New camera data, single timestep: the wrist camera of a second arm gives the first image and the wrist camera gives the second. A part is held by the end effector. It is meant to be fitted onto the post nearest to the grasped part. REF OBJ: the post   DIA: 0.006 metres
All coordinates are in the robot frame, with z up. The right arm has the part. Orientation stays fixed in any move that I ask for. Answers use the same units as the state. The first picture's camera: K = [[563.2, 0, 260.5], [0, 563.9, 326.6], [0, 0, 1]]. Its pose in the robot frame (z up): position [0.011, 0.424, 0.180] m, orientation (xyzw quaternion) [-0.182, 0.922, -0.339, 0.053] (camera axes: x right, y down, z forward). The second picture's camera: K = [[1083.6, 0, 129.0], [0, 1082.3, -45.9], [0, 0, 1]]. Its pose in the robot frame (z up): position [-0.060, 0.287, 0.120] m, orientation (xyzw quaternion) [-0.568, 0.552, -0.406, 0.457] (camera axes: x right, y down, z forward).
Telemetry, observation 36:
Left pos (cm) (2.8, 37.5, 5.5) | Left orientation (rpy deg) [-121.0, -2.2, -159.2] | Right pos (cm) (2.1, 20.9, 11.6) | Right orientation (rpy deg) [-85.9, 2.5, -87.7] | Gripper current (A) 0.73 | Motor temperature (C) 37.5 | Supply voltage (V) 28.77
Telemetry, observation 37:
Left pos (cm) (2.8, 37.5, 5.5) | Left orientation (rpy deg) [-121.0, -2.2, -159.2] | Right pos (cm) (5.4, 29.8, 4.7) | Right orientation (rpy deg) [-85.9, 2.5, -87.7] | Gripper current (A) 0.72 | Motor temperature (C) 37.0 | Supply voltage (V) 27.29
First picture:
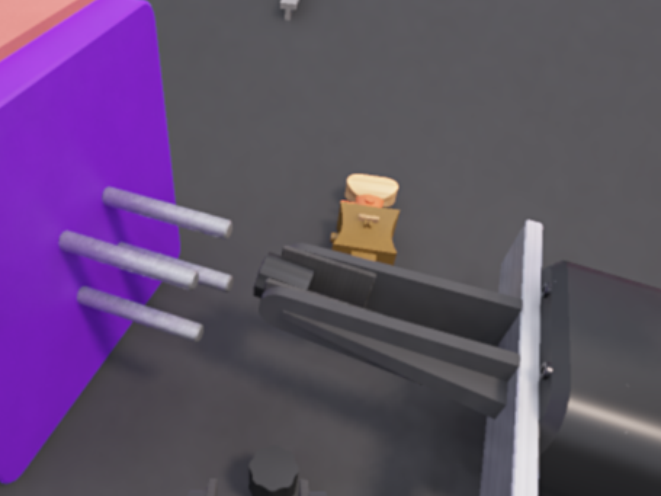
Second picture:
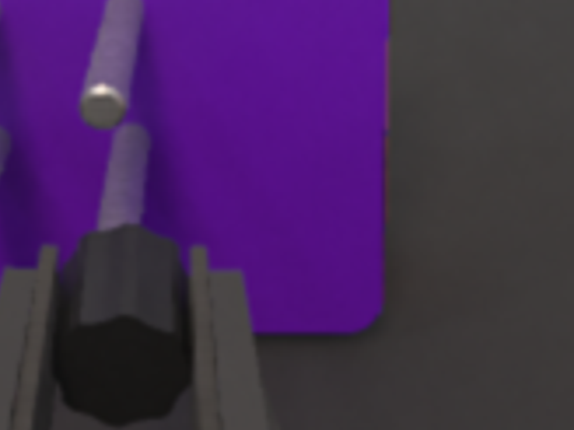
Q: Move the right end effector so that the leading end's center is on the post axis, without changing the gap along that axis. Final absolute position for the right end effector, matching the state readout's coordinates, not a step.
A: (5.4, 30.1, 4.1)
